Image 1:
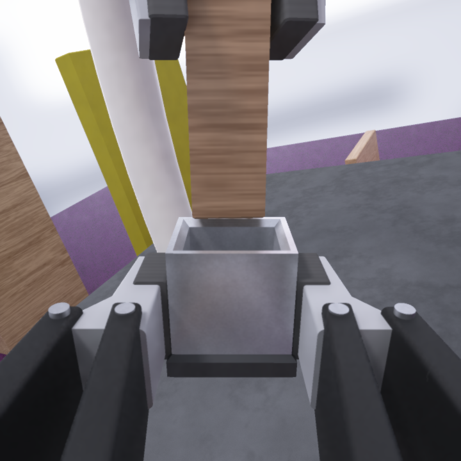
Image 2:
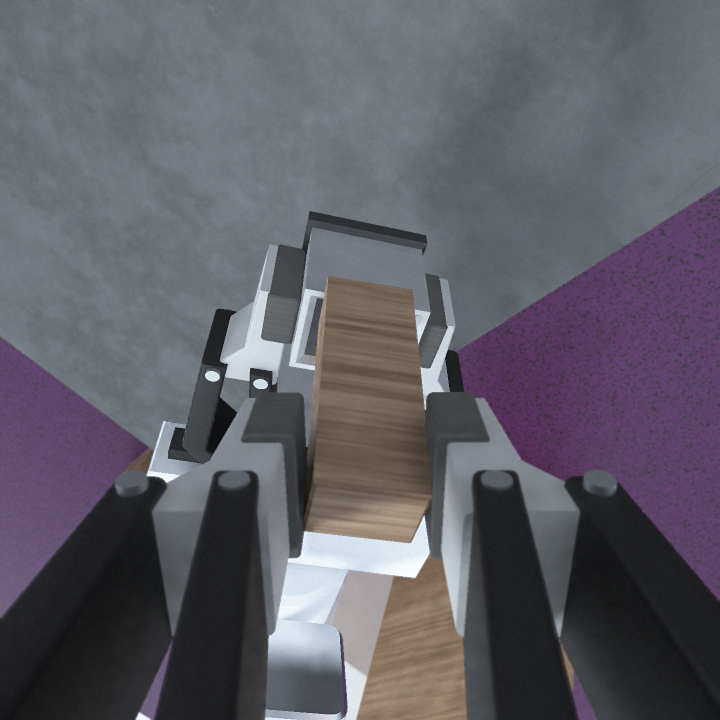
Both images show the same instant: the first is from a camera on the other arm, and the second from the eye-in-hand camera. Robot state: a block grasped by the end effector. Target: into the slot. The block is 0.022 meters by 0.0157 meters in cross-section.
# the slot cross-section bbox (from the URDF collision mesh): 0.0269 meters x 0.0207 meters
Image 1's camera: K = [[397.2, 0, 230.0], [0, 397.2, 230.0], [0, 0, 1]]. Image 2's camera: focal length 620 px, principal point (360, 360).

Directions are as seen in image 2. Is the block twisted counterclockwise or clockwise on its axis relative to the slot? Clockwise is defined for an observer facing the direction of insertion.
counterclockwise

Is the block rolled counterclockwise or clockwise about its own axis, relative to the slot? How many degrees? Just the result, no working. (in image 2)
counterclockwise, 2°

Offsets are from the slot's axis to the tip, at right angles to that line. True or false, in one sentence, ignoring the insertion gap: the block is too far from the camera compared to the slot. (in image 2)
False, it is not too far from the camera.

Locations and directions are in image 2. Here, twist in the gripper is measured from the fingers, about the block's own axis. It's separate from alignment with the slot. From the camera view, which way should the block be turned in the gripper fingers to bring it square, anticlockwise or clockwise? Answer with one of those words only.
anticlockwise

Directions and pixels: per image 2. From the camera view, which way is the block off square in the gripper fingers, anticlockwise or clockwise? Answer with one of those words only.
clockwise

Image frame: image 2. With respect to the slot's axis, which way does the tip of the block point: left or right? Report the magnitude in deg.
0°

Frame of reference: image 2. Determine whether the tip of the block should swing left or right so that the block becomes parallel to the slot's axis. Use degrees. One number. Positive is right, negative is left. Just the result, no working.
0

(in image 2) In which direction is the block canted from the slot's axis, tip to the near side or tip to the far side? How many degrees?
0°
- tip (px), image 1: (228, 211)
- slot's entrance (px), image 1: (231, 233)
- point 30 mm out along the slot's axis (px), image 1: (231, 127)
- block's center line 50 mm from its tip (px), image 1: (226, 38)
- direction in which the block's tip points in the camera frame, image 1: [0.01, 0.93, 0.37]
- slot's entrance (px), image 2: (357, 340)
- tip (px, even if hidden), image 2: (364, 305)
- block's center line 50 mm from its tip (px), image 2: (364, 452)
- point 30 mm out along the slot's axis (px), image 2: (356, 418)
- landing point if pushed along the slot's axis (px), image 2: (364, 300)
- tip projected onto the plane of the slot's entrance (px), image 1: (228, 217)

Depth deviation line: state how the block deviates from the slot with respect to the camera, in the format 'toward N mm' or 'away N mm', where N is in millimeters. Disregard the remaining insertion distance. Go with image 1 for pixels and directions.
away 13.9 mm

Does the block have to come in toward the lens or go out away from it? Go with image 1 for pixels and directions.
in
